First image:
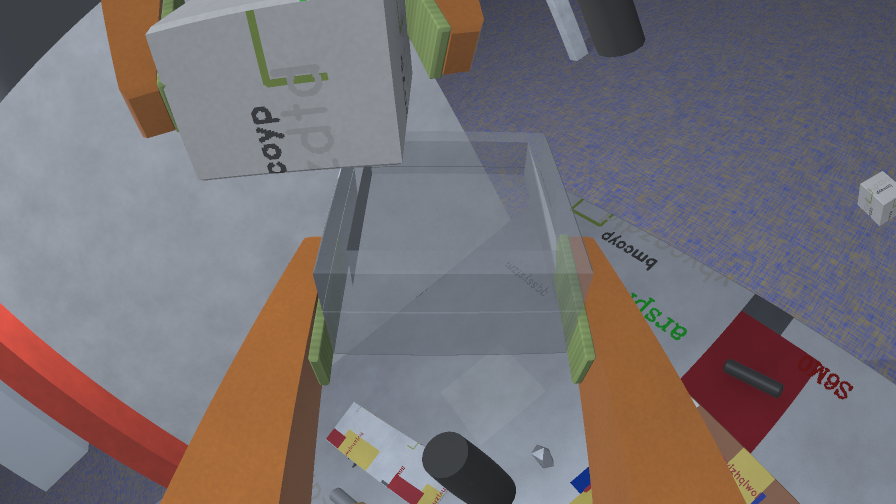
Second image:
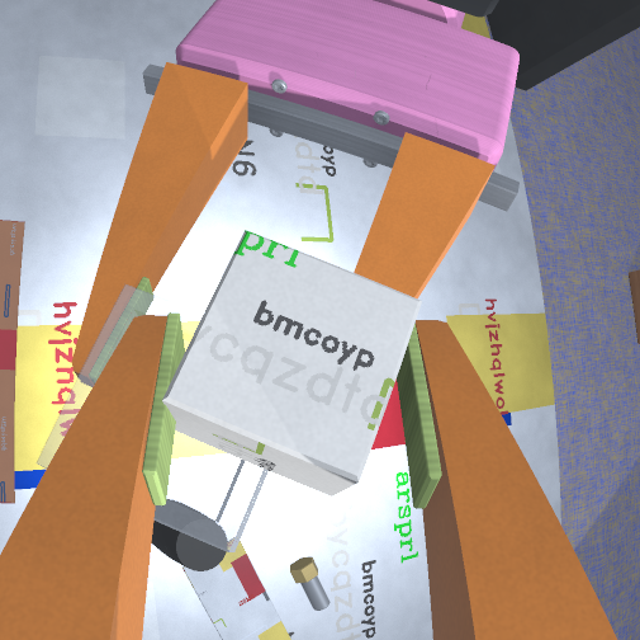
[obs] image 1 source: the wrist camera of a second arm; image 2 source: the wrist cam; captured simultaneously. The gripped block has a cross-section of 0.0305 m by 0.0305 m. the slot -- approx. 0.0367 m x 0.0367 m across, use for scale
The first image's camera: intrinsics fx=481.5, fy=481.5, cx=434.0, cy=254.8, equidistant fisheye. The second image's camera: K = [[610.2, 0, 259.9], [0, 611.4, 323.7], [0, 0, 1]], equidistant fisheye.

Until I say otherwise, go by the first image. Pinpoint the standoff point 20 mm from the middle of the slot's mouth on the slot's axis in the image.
(453, 95)

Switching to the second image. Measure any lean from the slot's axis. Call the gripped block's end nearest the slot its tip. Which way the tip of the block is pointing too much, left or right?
It points too much to the left.

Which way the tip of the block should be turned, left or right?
It should be turned to the right.

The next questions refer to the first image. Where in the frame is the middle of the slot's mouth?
(451, 187)

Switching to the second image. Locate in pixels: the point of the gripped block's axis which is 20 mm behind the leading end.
(296, 356)

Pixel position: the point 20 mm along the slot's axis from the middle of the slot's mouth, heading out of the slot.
(155, 385)

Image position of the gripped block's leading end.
(284, 389)

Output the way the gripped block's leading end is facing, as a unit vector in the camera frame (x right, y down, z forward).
[-0.05, 0.36, 0.93]

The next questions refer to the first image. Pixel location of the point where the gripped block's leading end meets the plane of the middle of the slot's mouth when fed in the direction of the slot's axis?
(331, 214)

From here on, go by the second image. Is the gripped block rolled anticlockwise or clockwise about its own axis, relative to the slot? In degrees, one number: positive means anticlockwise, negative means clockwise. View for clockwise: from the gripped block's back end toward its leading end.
0

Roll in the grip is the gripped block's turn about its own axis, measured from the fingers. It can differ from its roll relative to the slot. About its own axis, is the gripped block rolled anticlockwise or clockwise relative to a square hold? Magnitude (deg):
Clockwise, 21°

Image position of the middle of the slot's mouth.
(171, 409)

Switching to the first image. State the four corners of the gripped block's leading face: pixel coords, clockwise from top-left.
(261, 93), (408, 78), (398, 164), (205, 180)

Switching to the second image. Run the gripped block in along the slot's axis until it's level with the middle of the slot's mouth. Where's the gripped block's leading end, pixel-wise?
(282, 413)

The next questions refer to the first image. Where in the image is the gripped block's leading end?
(316, 121)

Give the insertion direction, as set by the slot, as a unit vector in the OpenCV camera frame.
[0.00, 0.72, 0.69]

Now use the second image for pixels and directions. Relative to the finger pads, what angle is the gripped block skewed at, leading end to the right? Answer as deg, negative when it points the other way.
-4

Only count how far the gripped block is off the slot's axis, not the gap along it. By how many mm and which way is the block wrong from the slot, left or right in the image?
24 mm right

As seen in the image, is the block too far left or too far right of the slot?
Too far right
